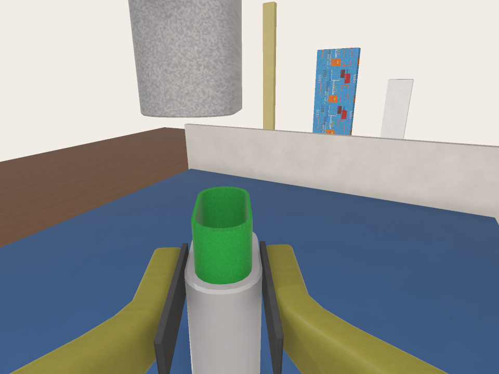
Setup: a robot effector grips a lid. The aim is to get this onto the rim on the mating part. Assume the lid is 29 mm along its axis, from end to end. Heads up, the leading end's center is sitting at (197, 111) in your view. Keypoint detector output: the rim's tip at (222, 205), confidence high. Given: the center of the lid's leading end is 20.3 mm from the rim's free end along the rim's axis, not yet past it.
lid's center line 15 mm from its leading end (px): (193, 31)
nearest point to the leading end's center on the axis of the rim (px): (219, 112)
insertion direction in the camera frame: [0.00, 0.93, 0.36]
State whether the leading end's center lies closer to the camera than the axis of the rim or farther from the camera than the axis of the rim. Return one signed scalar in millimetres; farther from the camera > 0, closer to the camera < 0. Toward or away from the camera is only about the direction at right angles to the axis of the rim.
3.0
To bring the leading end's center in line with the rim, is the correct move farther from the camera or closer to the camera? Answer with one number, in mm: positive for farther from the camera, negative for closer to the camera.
-3.0
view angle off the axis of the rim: 66 deg
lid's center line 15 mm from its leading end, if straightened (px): (193, 30)
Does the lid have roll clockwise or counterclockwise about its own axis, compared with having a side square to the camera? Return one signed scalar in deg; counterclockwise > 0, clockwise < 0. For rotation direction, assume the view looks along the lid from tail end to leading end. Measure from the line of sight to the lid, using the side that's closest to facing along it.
-14
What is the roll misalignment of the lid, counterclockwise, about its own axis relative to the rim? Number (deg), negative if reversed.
-7
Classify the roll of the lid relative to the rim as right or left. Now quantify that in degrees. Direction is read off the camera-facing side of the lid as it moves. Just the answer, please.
left, 7 deg
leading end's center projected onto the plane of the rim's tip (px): (202, 201)
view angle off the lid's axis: 86 deg
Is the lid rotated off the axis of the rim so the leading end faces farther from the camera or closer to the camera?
closer
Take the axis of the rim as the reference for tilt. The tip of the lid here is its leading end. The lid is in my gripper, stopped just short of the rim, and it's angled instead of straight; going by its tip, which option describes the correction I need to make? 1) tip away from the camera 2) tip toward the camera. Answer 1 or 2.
1
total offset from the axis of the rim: 5.4 mm
